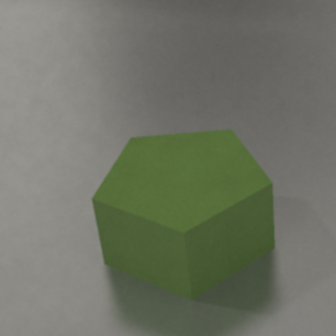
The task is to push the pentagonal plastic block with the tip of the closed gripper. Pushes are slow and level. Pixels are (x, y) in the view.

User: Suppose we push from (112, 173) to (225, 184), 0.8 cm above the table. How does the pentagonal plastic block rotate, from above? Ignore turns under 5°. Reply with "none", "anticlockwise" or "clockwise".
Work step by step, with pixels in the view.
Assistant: In the view, it goes mostly right.
The center of mass is at (186, 206). Projected to the push's height, it's at (188, 223).
The push's line passes above the center of mass.
Pushing right, above the center of mass, turns it clockwise.
Answer: clockwise
